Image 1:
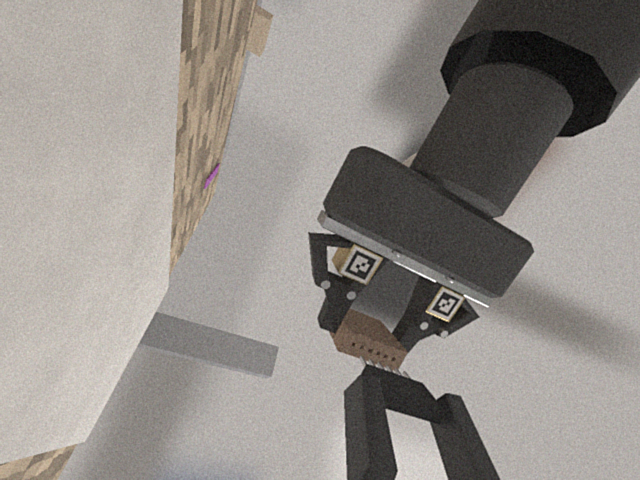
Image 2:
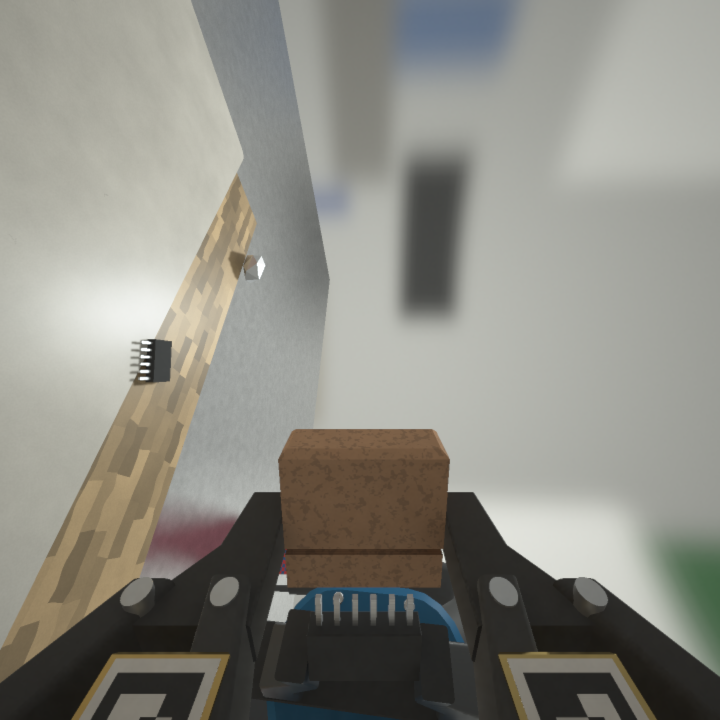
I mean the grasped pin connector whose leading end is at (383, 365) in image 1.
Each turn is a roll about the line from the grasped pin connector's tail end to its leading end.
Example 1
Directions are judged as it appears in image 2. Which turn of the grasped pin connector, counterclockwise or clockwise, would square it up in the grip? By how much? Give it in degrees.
6° clockwise
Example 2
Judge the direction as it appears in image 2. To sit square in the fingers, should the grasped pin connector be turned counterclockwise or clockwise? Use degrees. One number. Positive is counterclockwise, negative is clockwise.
-6
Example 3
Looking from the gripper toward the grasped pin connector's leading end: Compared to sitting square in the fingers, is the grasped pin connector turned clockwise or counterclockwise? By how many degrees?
6° clockwise
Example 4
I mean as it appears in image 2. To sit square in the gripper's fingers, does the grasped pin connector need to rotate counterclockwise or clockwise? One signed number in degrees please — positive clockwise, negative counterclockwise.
6
